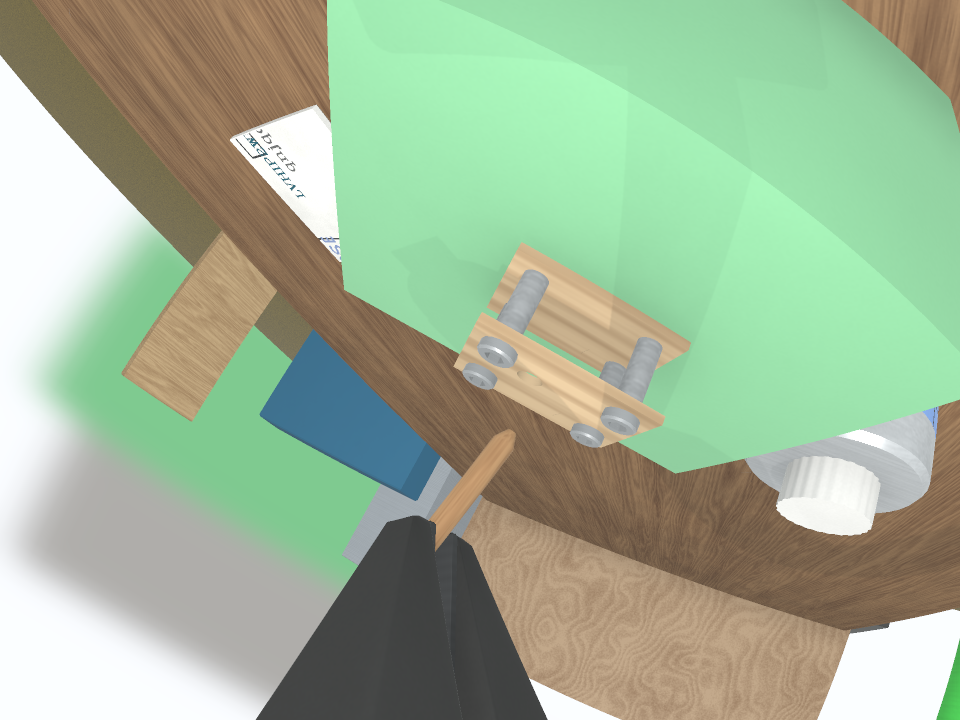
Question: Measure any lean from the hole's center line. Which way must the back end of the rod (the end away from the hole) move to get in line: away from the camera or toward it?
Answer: Toward it
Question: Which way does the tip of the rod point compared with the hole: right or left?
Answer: Right
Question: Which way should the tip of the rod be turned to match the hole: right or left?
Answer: Left
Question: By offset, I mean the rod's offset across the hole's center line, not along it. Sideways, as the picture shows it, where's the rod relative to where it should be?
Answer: Too far right
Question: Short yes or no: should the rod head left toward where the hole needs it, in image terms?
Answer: Yes
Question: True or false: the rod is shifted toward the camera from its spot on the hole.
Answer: False
